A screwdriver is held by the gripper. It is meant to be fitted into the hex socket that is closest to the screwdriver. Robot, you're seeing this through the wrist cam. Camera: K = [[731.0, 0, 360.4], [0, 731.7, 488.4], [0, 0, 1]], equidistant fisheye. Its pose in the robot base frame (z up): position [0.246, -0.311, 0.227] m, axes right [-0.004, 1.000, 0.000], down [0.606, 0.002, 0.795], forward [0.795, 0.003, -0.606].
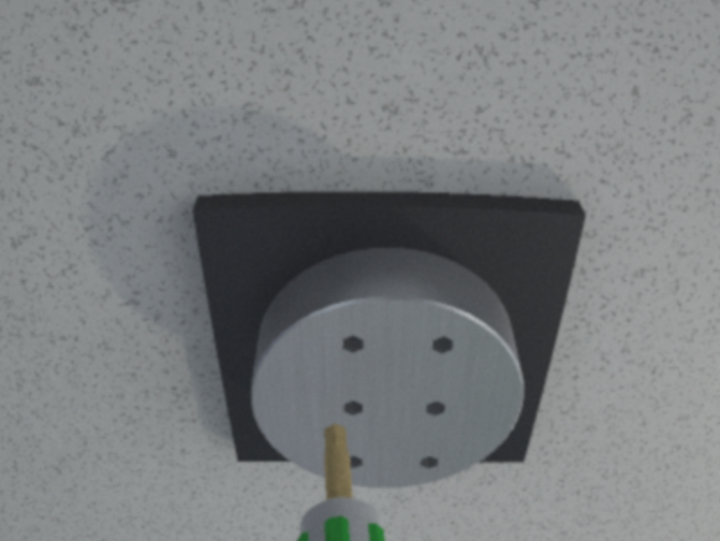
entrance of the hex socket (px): (352, 344)
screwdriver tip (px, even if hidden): (334, 431)
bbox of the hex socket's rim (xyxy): [342, 335, 363, 352]
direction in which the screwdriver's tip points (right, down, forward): [-0.07, -0.74, 0.67]
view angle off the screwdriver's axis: 43°
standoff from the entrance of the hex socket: 37 mm
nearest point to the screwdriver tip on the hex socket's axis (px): (351, 425)
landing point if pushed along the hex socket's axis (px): (337, 350)
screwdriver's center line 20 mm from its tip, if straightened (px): (333, 482)

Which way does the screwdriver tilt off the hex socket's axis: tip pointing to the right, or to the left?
left

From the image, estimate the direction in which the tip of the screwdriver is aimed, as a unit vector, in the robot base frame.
[0.08, -0.07, -0.99]

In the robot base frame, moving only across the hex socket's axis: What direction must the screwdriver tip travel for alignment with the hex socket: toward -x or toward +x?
-x

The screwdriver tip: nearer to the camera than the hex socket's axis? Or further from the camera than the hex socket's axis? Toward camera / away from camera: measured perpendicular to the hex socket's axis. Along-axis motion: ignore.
further

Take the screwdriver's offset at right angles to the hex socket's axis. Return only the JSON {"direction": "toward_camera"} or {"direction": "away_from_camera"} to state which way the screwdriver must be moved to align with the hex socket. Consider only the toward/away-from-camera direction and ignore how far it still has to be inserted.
{"direction": "toward_camera"}

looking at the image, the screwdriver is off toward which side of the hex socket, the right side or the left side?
the left side

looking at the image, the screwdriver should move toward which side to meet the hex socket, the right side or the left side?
the right side

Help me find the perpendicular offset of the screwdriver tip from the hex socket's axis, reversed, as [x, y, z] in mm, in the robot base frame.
[-2.9, 5.2, 0.0]

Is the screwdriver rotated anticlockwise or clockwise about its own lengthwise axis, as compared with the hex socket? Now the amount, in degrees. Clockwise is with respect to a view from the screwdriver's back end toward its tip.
0°

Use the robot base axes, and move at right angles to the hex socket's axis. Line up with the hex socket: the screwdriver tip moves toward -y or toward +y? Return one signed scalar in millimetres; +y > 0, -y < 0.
5

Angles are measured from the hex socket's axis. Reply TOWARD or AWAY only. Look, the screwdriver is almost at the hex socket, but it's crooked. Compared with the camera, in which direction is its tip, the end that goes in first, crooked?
AWAY

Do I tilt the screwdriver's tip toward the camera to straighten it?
Yes.

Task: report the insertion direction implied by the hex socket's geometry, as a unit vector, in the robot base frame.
[0.00, 0.00, -1.00]
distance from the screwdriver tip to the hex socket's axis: 6 mm
